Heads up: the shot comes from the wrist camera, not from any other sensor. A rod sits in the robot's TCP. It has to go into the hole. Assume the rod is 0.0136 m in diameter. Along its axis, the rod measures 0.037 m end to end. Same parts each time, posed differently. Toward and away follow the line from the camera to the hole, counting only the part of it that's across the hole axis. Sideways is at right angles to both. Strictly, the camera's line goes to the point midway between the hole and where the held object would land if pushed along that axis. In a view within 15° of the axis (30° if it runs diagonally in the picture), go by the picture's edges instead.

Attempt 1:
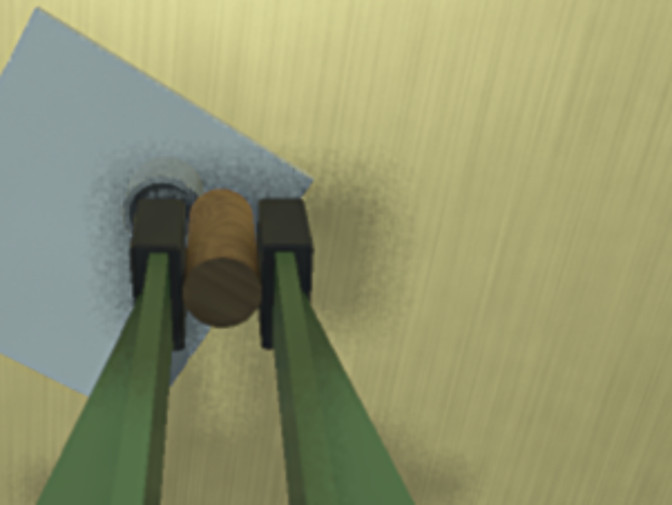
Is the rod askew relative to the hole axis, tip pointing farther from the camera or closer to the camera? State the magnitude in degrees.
0°
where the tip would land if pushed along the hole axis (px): x=221, y=216
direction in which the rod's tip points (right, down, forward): [-0.03, -0.41, 0.91]

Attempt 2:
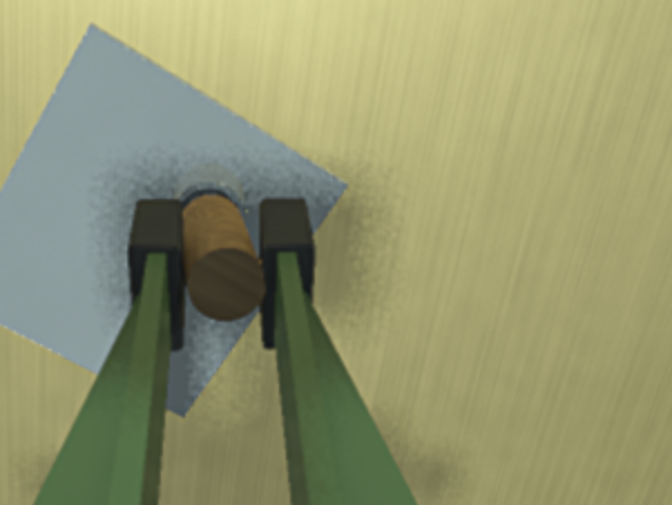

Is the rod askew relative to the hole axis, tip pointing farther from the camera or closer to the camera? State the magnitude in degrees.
farther, 5°

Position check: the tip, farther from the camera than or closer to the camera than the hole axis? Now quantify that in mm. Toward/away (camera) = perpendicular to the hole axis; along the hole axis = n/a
closer, 2.4 mm
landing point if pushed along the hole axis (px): x=211, y=208
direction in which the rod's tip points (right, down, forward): [-0.11, -0.33, 0.94]

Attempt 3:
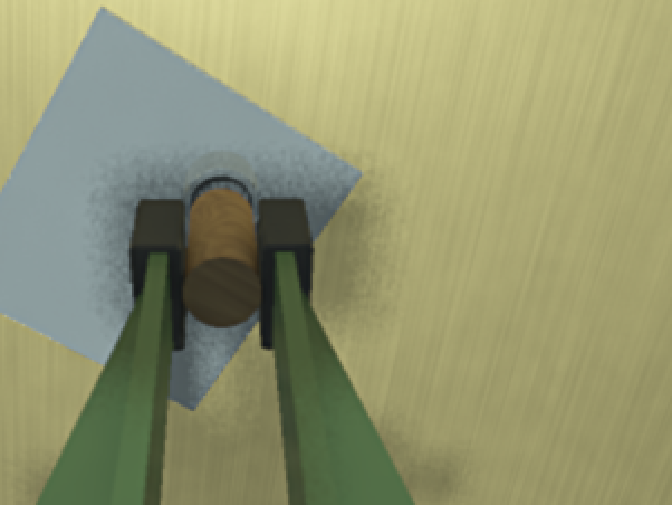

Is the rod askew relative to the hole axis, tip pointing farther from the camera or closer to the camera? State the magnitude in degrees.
0°

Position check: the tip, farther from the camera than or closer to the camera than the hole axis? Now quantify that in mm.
0.0 mm
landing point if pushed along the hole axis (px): x=221, y=206
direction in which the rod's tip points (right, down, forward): [-0.03, -0.41, 0.91]

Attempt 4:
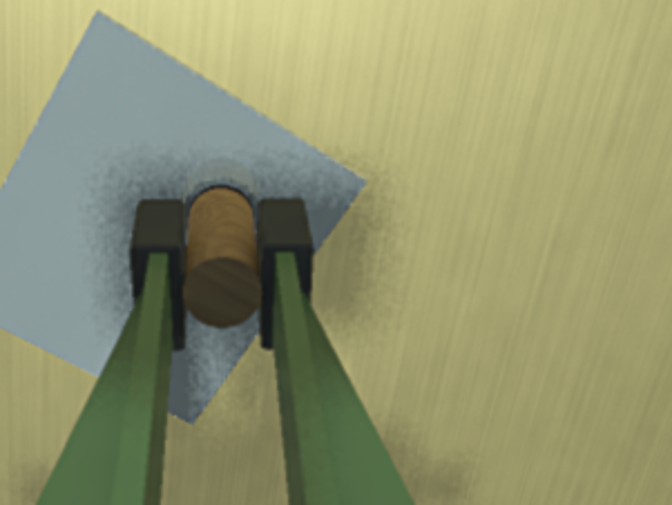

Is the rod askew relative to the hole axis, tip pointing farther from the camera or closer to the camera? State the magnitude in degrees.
0°

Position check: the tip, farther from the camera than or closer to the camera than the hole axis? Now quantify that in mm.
closer, 0.1 mm
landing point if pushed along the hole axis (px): x=220, y=215
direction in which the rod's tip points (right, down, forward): [-0.03, -0.41, 0.91]

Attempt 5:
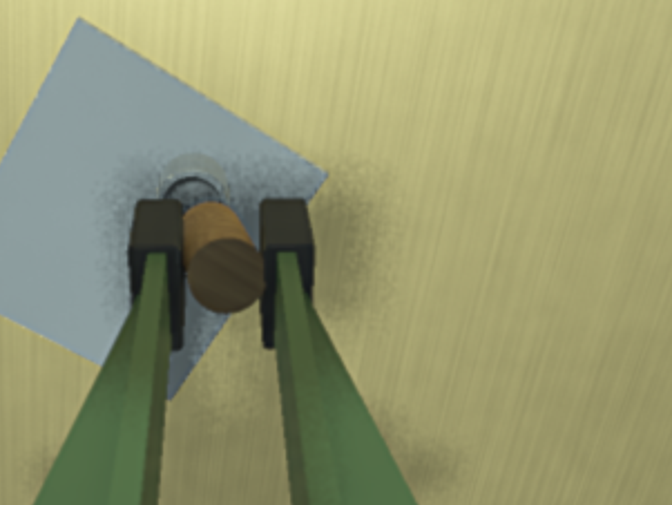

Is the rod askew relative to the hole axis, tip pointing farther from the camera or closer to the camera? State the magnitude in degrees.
farther, 10°

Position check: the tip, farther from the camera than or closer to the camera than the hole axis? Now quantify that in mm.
closer, 0.7 mm
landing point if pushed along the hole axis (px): x=211, y=203
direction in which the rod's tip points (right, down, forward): [-0.12, -0.25, 0.96]

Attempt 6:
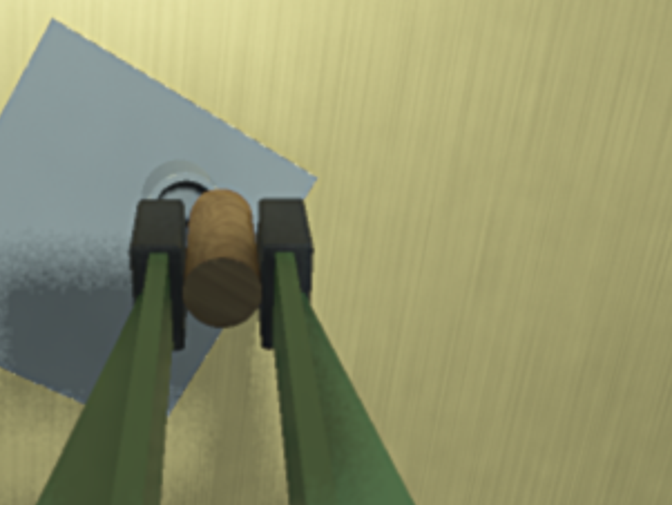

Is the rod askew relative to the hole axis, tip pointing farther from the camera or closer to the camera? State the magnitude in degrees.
closer, 1°
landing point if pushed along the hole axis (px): x=216, y=210
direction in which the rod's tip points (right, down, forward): [-0.03, -0.41, 0.91]

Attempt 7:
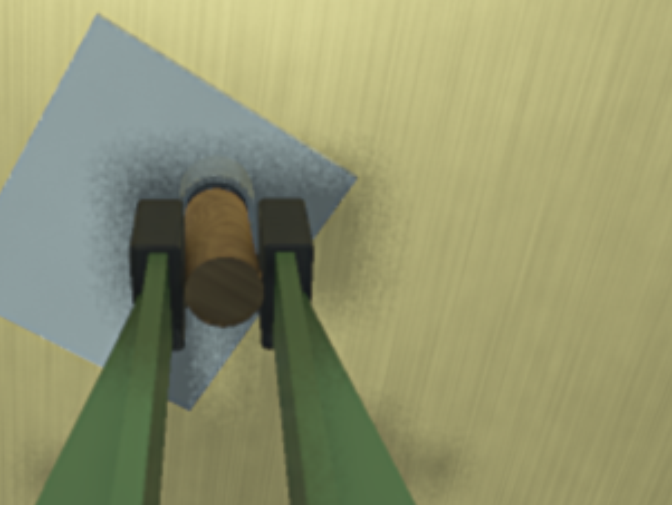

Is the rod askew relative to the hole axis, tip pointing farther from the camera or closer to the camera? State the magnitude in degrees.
farther, 1°

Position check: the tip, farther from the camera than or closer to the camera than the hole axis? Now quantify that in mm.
closer, 1.9 mm
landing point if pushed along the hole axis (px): x=216, y=204
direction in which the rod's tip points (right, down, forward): [-0.07, -0.40, 0.91]
